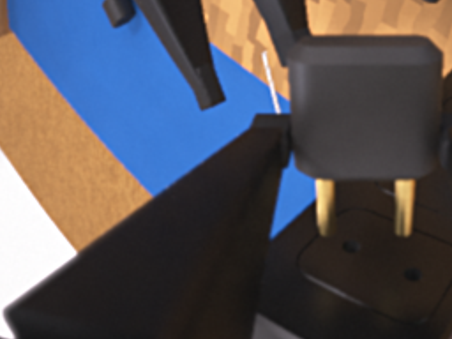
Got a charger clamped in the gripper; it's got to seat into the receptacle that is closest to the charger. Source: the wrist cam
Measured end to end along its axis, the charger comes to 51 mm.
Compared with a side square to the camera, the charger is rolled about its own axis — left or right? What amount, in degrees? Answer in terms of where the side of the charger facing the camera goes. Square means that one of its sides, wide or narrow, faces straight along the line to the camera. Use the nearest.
0°

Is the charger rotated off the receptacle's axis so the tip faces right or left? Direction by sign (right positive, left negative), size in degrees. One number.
3

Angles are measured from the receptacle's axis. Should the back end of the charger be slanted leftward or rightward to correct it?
It should be slanted rightward.

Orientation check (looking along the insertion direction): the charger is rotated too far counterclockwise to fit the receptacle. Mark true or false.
True

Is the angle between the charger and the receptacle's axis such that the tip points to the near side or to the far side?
Near side

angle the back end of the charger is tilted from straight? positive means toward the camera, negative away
-5°

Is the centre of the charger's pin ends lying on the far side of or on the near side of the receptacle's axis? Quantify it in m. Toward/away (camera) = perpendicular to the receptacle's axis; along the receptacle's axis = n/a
0.0006 m to the near side
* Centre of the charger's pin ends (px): (365, 232)
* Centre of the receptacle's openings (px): (381, 260)
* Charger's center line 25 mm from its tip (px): (365, 147)
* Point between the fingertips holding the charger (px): (365, 126)
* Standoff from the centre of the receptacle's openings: 0.0110 m
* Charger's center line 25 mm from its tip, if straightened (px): (371, 153)
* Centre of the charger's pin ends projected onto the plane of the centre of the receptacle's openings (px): (363, 260)
